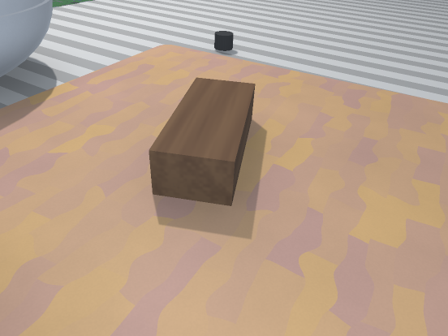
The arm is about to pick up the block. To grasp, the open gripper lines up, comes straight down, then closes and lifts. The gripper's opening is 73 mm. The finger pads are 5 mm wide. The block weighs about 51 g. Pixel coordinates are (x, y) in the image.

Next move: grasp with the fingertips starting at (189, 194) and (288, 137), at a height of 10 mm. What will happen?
It slips out as the fingers close.
